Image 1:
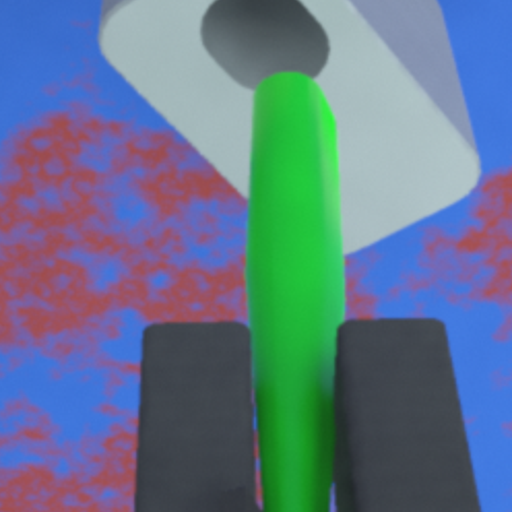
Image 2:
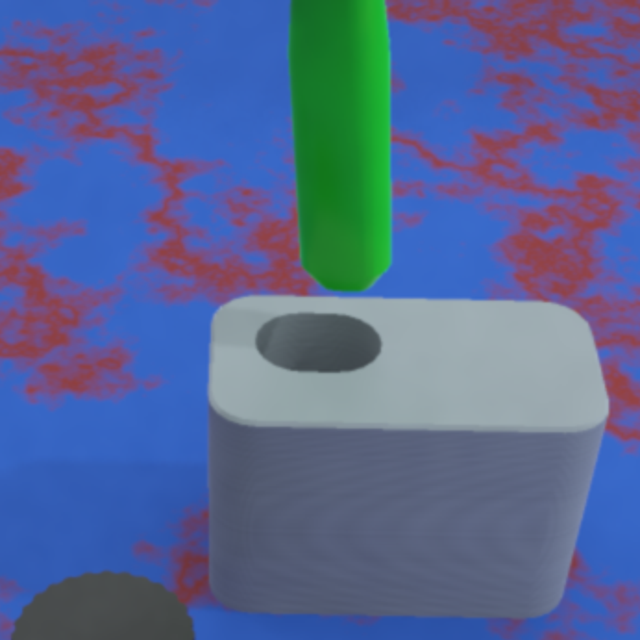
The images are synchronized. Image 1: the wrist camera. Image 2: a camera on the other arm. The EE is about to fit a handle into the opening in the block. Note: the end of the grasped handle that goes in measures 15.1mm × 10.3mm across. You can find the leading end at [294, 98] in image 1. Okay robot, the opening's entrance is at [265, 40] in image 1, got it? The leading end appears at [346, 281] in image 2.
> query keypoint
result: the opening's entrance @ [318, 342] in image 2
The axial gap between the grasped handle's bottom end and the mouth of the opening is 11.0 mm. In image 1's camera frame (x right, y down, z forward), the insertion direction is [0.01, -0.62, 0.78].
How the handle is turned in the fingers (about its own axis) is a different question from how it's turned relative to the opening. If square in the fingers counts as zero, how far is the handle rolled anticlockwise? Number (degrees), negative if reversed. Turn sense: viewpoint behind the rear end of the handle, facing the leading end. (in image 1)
+22
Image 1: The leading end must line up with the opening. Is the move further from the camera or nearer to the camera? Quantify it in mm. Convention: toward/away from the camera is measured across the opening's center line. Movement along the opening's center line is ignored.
2.6 mm nearer
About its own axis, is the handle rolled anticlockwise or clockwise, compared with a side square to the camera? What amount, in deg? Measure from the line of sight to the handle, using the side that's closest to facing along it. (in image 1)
22° anticlockwise
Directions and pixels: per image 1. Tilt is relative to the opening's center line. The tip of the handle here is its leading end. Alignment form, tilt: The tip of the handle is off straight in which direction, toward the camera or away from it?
The tip is off straight by 5° away from the camera.
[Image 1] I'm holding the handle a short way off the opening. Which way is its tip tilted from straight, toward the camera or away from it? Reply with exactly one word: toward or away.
away
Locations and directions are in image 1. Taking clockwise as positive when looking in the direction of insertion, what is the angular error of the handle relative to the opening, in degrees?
13°
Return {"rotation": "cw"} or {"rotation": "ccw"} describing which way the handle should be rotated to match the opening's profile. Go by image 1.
{"rotation": "ccw"}
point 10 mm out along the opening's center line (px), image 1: [268, 82]
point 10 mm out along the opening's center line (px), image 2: [321, 292]
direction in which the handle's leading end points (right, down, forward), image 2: [0.08, 0.66, 0.75]
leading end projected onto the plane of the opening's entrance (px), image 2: [342, 336]
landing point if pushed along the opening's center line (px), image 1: [290, 52]
